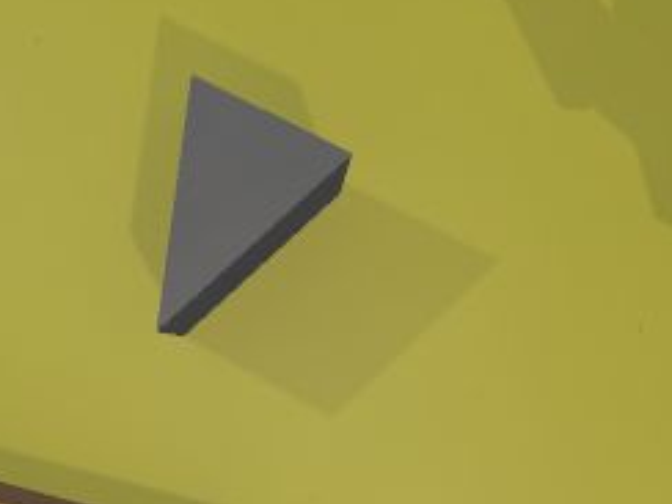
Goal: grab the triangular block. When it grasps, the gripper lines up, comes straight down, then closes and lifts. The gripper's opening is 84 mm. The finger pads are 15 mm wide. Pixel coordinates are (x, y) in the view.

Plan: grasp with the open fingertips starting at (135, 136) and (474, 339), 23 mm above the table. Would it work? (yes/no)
yes
